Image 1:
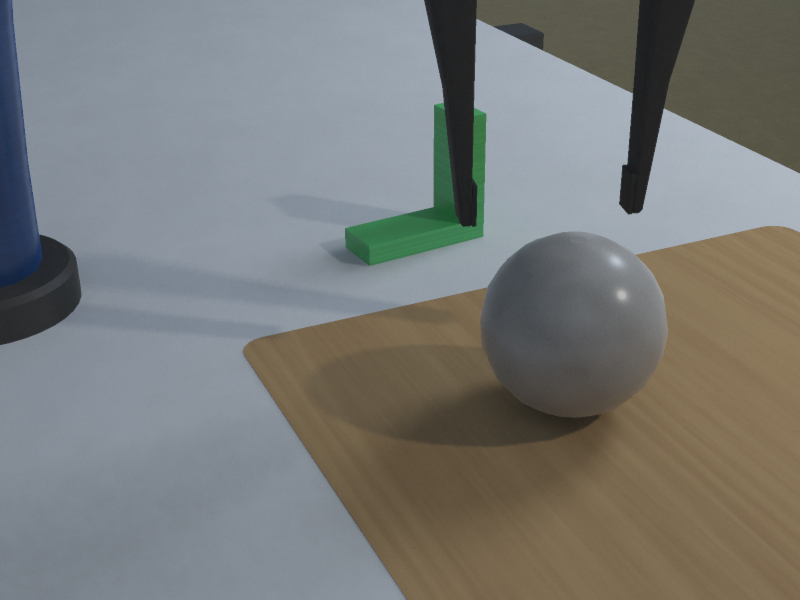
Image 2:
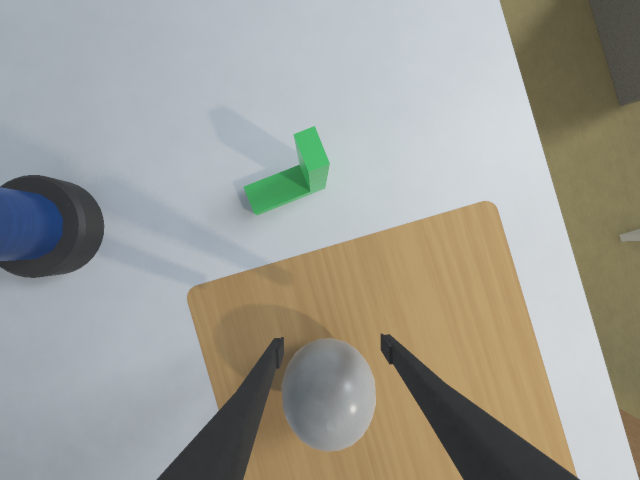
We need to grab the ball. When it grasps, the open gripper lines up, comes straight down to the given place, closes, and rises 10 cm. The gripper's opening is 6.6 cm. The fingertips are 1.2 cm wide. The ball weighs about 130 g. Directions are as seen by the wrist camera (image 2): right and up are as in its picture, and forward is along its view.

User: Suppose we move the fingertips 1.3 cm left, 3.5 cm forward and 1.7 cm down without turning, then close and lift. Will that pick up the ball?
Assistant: No

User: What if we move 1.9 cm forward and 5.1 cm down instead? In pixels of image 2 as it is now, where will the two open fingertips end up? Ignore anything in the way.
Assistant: (287, 400) and (373, 397)

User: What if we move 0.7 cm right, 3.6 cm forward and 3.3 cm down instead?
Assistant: (299, 364) and (377, 361)

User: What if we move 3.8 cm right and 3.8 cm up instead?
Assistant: (339, 288) and (435, 286)

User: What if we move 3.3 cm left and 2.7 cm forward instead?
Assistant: (248, 329) and (330, 326)

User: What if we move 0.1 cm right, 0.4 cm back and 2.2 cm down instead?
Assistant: (284, 380) and (383, 376)

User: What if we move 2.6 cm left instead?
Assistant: (246, 345) and (343, 341)

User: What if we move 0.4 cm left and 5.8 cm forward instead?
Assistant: (289, 316) and (359, 314)
